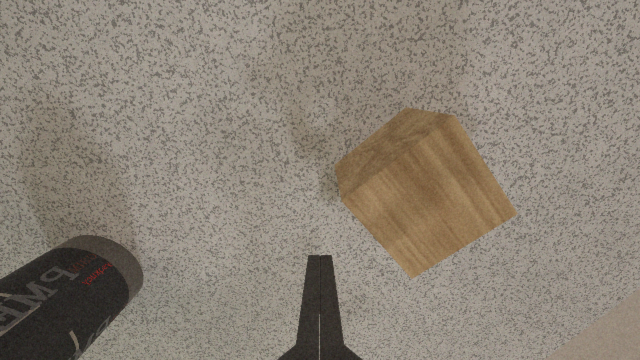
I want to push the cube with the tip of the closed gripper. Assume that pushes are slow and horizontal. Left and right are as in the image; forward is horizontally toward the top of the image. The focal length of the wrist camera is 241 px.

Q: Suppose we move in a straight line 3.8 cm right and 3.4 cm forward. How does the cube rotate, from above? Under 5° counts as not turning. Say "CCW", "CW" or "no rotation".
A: no rotation

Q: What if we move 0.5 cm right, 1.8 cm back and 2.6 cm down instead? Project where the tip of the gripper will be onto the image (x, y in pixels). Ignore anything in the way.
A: (327, 260)

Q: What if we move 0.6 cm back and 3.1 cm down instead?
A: (320, 239)

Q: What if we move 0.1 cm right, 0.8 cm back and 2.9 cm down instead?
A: (320, 244)
